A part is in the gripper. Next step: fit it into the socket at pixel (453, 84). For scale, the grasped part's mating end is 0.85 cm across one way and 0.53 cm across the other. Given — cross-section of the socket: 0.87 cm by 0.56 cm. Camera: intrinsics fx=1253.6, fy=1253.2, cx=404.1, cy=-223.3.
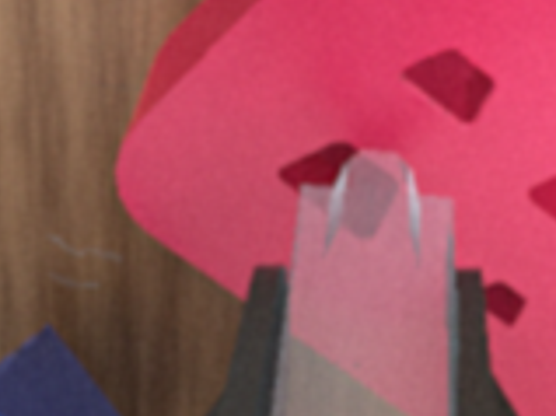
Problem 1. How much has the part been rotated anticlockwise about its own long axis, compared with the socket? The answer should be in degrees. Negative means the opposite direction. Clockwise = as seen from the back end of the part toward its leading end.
+36.8
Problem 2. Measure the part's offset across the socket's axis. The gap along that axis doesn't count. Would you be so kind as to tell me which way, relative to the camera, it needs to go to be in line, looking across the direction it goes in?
Toward the camera
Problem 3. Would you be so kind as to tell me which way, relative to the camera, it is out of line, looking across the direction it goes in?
Away from the camera
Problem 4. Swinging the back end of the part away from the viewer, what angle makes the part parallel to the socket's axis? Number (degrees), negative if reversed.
0.0
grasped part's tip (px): [377, 166]
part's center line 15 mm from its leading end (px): [371, 278]
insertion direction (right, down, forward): [0.02, -0.33, 0.94]
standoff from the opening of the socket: 2.3 mm
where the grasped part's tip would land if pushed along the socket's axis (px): [378, 151]
